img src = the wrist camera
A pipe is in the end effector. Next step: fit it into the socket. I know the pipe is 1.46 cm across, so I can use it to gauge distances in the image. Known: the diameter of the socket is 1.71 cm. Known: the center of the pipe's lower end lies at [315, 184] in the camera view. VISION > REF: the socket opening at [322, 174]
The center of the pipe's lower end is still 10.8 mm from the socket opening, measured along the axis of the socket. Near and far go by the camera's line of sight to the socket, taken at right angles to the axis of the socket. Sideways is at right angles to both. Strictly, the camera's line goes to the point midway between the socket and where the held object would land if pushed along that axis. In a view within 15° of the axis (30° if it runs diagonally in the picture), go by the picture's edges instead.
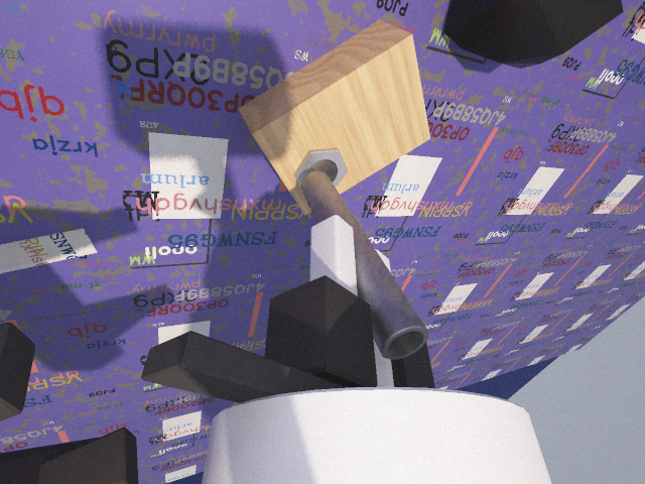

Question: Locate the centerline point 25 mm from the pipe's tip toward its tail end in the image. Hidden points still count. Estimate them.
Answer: [331, 212]
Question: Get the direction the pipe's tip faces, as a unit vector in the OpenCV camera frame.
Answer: [-0.28, -0.60, 0.75]
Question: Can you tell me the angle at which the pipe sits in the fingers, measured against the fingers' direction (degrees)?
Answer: 21
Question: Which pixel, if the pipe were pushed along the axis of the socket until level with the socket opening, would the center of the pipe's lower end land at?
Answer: [307, 173]
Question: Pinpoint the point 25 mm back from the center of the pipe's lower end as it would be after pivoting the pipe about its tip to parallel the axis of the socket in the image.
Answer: [335, 215]
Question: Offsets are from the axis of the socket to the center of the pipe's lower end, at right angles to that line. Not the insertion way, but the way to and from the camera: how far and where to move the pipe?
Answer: 5.8 mm farther from the camera
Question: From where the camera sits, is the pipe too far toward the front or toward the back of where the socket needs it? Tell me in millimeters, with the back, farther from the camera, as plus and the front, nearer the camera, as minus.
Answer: -5.8 mm
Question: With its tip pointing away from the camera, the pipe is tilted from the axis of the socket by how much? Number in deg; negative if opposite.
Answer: +6
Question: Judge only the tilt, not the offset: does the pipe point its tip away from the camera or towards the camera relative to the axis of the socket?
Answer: Away
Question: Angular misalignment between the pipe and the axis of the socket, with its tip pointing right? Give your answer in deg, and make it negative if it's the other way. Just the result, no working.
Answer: +2
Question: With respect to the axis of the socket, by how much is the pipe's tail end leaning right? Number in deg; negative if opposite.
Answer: -2
